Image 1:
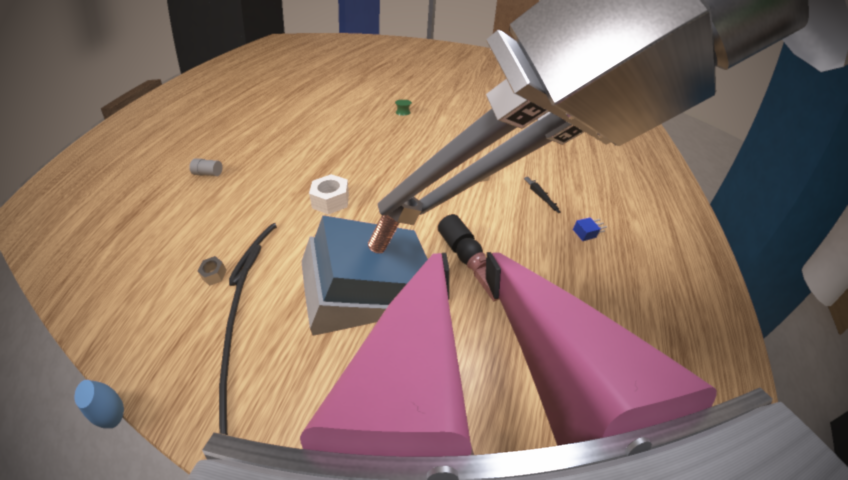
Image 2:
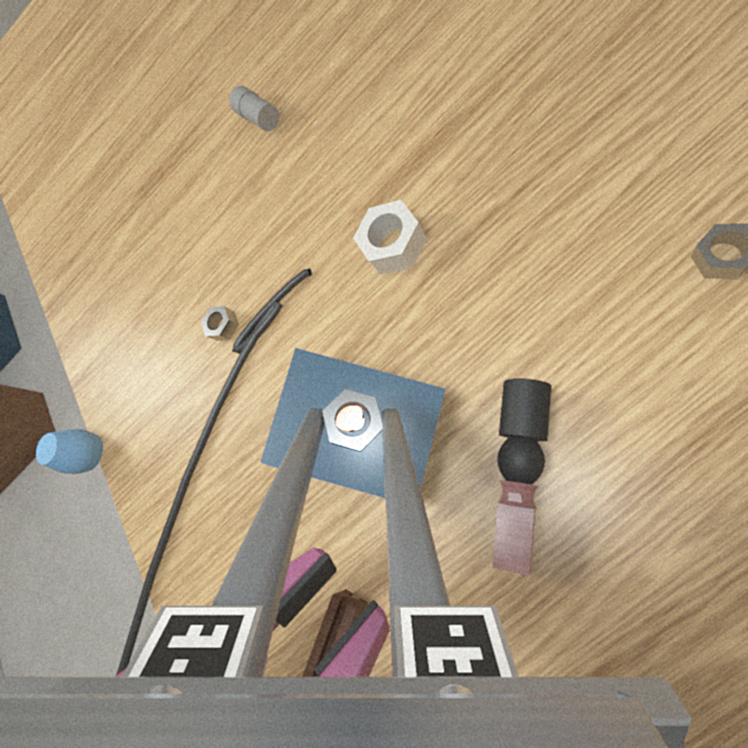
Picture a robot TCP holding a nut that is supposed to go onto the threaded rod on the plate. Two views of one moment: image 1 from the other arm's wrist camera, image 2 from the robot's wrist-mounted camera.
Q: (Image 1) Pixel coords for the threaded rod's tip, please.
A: (393, 213)

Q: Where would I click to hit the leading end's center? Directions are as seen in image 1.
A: (400, 214)

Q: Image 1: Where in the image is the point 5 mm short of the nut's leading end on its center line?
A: (403, 207)

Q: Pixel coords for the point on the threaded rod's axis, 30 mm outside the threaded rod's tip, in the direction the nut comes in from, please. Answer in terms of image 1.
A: (416, 171)

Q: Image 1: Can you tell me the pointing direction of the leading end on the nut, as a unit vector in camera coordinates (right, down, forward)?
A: [-0.42, 0.78, 0.47]

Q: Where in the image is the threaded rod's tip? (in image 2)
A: (347, 415)

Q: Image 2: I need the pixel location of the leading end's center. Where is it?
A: (353, 422)

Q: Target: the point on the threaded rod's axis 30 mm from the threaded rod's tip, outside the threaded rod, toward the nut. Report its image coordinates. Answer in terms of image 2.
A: (342, 410)

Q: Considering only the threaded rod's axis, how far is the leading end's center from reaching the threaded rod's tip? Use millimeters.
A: 1.4 mm

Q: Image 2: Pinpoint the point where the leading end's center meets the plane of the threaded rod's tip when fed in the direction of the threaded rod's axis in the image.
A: (353, 422)

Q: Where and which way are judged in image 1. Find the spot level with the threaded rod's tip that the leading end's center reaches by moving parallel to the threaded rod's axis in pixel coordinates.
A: (399, 216)

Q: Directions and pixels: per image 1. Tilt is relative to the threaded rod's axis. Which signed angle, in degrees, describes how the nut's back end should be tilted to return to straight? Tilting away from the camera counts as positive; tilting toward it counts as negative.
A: -4°

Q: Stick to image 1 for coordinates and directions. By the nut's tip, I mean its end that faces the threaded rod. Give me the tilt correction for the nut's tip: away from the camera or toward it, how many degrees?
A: Away from the camera, 4°

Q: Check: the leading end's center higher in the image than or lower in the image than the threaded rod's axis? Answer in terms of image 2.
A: lower

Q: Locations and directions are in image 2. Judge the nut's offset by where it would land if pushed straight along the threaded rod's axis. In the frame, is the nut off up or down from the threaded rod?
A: down
